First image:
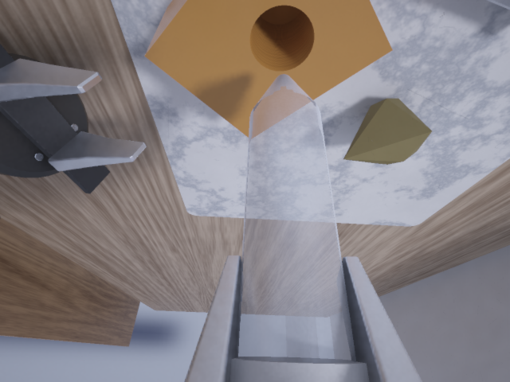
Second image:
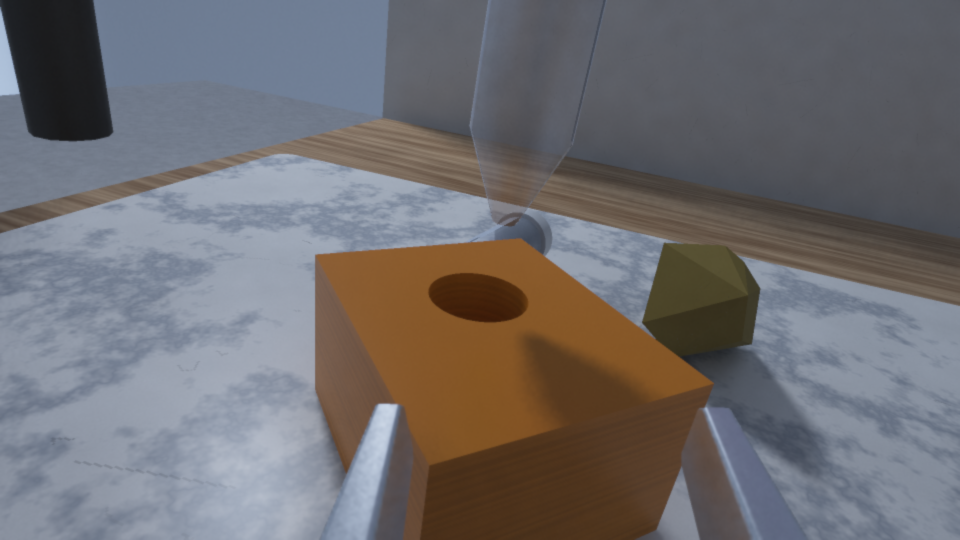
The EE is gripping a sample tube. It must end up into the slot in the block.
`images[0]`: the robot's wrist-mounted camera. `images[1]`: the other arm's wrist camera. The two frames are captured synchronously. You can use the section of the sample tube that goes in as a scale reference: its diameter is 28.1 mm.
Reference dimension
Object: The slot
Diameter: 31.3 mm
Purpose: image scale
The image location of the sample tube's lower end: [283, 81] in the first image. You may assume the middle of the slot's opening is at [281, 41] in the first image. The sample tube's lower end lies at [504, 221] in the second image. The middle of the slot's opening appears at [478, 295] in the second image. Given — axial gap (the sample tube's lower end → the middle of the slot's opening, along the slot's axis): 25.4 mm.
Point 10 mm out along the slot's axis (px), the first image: [282, 52]
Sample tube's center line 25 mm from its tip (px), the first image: [284, 120]
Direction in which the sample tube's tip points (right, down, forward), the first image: [0.02, -0.86, 0.52]
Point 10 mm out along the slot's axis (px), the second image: [483, 266]
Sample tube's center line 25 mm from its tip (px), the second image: [521, 135]
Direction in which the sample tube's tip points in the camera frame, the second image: [-0.16, 0.89, 0.43]
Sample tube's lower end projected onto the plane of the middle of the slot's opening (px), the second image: [491, 298]
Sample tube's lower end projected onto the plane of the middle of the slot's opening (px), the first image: [281, 50]
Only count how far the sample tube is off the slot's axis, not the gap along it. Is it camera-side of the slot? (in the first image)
No.
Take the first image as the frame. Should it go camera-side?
Yes.
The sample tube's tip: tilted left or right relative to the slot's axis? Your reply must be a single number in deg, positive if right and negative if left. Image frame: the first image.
0.1
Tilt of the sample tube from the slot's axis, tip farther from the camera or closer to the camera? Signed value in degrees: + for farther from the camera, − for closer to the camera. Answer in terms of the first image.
-1.6
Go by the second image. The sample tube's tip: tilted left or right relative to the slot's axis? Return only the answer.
Left
